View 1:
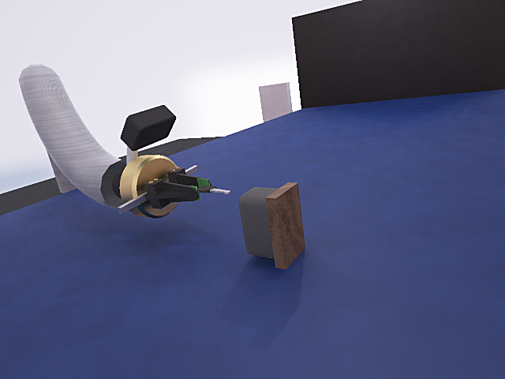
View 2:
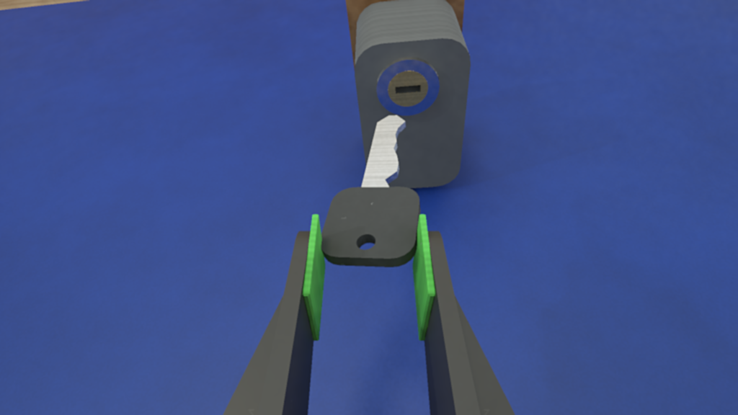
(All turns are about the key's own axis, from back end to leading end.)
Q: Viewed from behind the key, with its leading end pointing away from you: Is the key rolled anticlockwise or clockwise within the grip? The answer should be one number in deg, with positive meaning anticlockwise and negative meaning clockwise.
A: 10
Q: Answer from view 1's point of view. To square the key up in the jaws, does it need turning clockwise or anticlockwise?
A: anticlockwise
